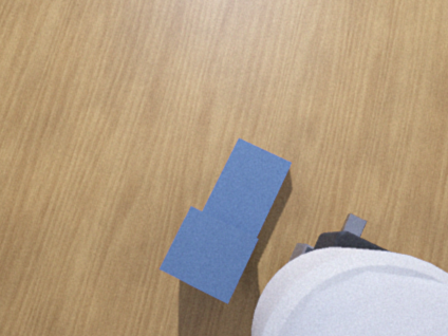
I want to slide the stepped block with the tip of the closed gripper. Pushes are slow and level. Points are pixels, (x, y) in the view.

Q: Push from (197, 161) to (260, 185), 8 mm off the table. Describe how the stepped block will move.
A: It slides, and turns clockwise by about 40° (seen from above).
